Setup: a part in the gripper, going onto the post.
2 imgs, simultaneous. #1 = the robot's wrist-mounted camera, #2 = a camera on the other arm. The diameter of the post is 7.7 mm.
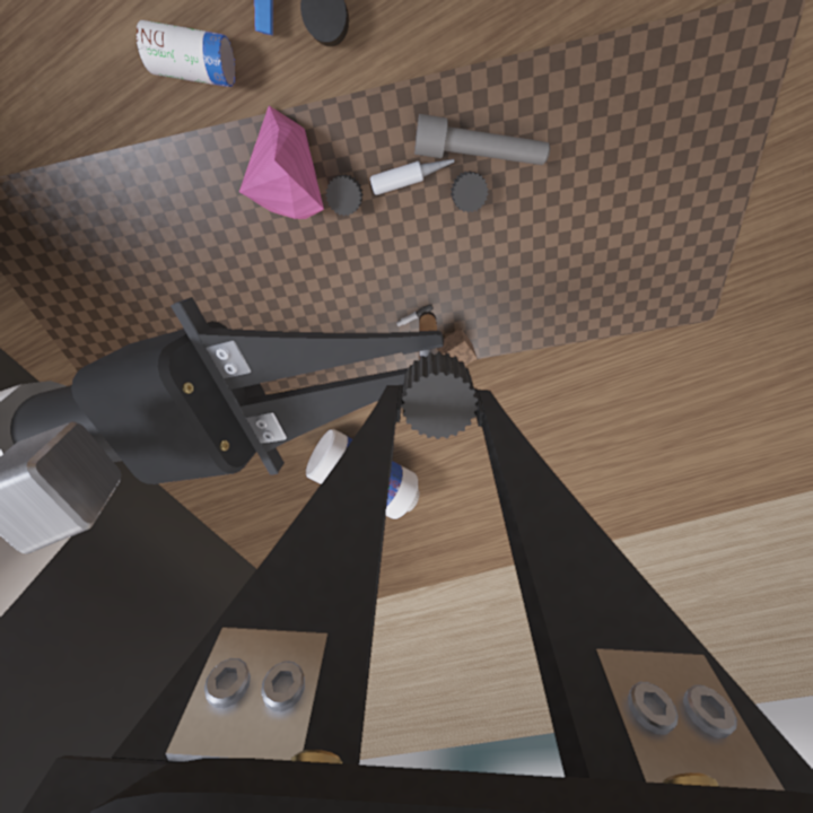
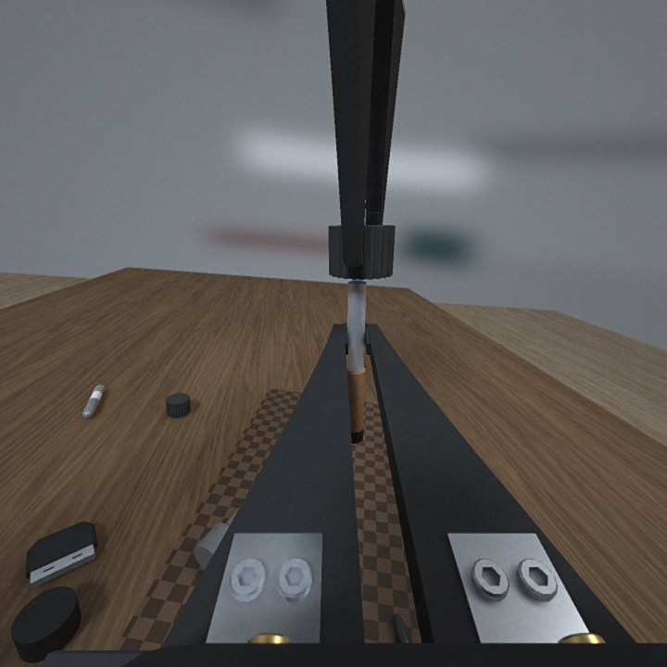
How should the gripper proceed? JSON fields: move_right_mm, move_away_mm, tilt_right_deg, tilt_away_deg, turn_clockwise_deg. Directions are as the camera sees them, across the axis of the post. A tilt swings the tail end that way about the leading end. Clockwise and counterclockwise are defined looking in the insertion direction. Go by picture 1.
{"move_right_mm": -2.7, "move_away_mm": -1.0, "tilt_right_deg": 0, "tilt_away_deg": 0, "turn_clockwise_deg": 0}
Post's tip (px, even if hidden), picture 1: (430, 378)
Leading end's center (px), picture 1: (437, 383)
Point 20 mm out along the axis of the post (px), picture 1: (431, 402)
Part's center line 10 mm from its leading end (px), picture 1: (438, 395)
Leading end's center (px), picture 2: (360, 274)
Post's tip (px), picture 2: (357, 282)
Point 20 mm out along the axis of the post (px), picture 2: (358, 232)
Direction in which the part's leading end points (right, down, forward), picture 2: [0.01, 0.94, 0.34]
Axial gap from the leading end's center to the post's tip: 3 mm
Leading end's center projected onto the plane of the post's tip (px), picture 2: (360, 281)
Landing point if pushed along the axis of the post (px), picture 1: (437, 380)
